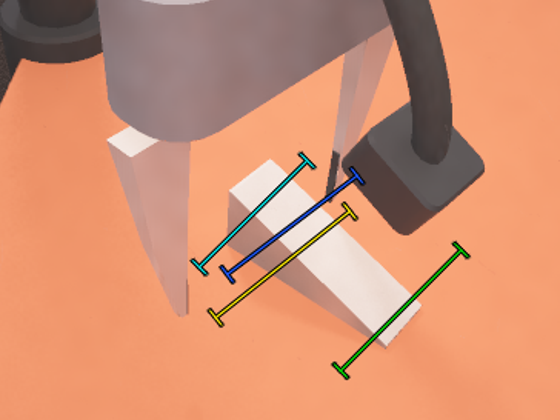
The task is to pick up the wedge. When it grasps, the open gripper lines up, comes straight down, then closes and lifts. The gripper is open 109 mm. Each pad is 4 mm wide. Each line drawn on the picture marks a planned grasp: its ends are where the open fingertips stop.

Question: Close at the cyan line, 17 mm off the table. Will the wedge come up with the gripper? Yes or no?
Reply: Yes
